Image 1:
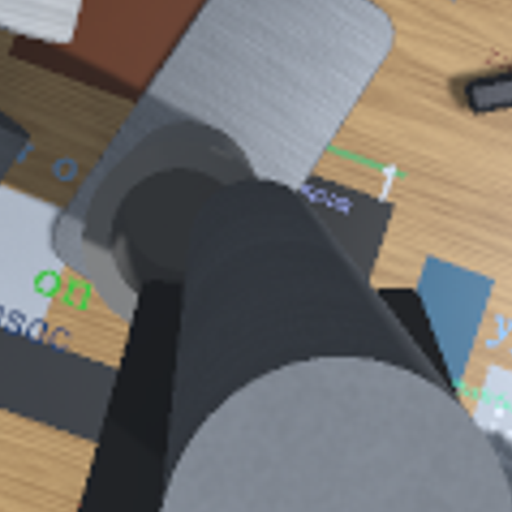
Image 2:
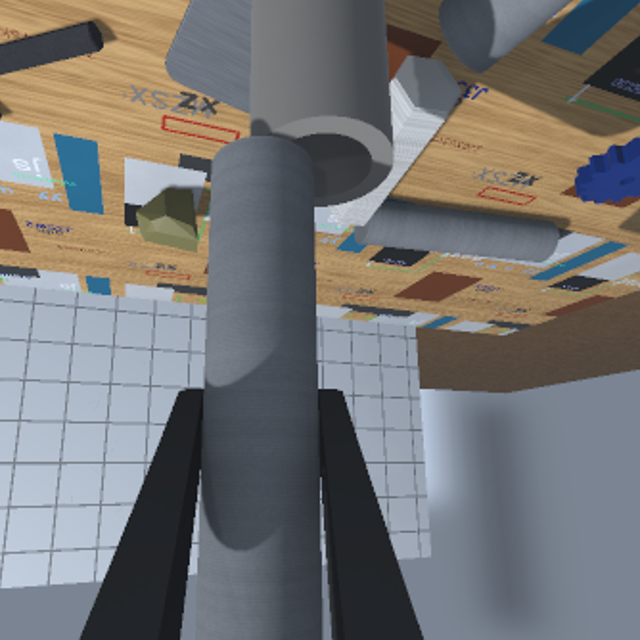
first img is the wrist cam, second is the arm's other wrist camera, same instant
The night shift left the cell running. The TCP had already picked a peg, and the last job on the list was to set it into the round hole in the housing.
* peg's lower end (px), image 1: (256, 246)
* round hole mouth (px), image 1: (179, 237)
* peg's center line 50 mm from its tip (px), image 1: (274, 309)
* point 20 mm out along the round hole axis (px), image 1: (175, 257)
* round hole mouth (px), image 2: (320, 168)
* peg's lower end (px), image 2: (262, 170)
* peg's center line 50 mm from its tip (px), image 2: (261, 369)
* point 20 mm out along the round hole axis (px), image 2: (322, 242)
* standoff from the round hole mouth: 1.4 mm
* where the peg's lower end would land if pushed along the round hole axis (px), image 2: (262, 165)
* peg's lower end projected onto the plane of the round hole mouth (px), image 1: (256, 245)
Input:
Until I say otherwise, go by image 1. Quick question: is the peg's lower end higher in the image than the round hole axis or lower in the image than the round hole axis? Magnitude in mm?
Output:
lower, 1.6 mm
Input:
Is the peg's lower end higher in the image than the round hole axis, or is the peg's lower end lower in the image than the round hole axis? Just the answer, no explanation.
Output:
lower
